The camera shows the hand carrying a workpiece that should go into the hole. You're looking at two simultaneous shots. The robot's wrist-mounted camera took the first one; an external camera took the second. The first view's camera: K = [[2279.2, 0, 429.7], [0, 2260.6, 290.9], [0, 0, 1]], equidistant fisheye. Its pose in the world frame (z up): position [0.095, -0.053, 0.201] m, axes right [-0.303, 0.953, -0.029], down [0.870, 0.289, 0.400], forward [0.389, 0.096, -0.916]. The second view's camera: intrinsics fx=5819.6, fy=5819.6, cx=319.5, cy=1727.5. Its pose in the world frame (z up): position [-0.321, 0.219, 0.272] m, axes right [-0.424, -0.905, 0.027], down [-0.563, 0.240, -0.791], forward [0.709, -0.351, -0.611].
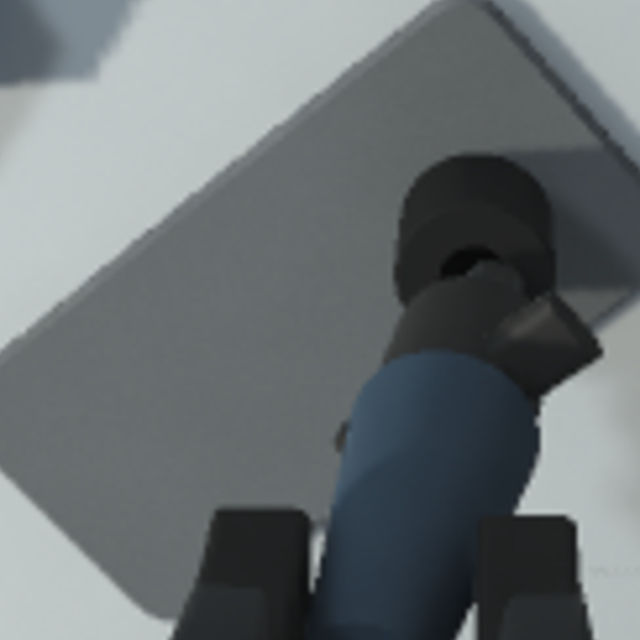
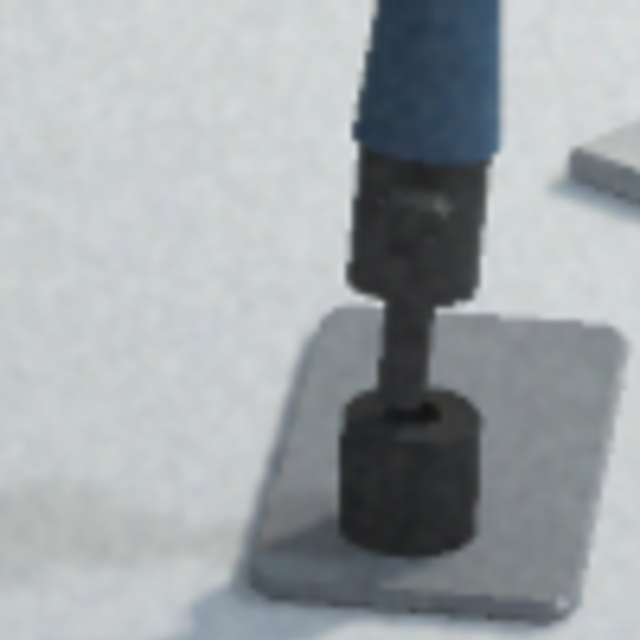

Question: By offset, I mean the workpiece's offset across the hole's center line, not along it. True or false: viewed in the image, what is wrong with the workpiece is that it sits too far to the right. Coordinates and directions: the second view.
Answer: False
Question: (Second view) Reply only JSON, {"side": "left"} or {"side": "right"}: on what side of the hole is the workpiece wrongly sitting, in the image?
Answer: {"side": "left"}
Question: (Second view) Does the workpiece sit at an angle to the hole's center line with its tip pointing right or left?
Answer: left
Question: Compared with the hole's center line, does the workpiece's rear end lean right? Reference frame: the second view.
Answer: yes
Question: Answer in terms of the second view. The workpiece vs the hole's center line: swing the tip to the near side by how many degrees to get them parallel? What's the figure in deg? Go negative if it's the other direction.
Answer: -8
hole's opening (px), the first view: [474, 277]
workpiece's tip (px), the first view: [494, 285]
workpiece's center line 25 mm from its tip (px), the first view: [447, 426]
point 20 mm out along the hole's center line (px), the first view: [472, 374]
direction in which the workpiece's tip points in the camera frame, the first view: [0.17, -0.45, 0.88]
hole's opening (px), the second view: [411, 412]
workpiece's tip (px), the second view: [400, 401]
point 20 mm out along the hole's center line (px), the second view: [419, 226]
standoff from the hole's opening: 1.7 mm
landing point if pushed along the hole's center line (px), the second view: [399, 417]
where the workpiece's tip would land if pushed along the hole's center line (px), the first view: [494, 277]
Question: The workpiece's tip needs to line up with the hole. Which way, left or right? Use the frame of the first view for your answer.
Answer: left
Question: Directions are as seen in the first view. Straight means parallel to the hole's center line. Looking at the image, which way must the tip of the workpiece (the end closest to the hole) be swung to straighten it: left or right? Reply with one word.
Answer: left
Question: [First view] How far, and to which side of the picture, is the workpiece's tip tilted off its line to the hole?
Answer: 8° to the right
